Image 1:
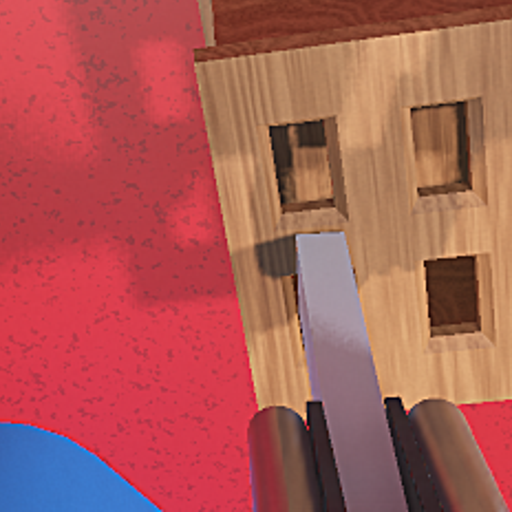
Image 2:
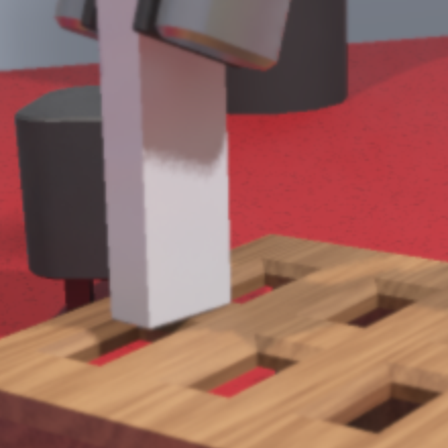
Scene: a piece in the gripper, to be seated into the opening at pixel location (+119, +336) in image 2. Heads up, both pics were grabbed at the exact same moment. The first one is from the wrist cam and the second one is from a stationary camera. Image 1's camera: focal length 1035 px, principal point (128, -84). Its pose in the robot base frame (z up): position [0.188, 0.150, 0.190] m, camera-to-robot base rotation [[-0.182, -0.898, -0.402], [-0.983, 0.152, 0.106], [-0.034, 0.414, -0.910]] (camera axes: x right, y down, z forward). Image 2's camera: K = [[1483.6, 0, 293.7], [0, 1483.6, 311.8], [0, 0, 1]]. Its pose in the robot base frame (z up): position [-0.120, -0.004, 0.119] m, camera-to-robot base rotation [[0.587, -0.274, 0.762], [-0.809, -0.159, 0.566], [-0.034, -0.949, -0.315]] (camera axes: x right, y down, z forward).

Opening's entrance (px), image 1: (324, 319)
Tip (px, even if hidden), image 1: (321, 272)
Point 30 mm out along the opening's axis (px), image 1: (350, 464)
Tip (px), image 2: (172, 312)
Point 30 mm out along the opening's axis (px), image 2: (104, 144)
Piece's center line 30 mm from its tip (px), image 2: (165, 125)
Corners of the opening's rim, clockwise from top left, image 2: (53, 349), (137, 314), (182, 323), (99, 360)
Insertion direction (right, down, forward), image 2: [0.03, 0.95, 0.31]
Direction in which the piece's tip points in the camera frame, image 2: [0.01, 0.96, 0.28]
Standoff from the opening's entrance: 0.5 mm
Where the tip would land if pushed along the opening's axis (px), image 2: (172, 315)
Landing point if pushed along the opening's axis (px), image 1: (320, 270)

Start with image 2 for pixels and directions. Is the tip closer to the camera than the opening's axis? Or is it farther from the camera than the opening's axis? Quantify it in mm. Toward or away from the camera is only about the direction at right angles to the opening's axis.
Farther, 8.3 mm

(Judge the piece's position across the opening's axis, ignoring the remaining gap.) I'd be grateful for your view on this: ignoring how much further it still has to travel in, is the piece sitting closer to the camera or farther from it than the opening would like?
farther

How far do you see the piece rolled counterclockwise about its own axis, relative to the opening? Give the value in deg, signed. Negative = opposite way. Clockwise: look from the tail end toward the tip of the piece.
-4.5

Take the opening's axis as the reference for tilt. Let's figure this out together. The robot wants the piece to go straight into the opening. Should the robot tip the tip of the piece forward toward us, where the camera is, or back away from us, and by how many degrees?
Back away from us, 1.7 degrees.

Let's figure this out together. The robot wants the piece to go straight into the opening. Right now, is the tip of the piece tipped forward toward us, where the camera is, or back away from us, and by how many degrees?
Forward toward us, 1.7 degrees.
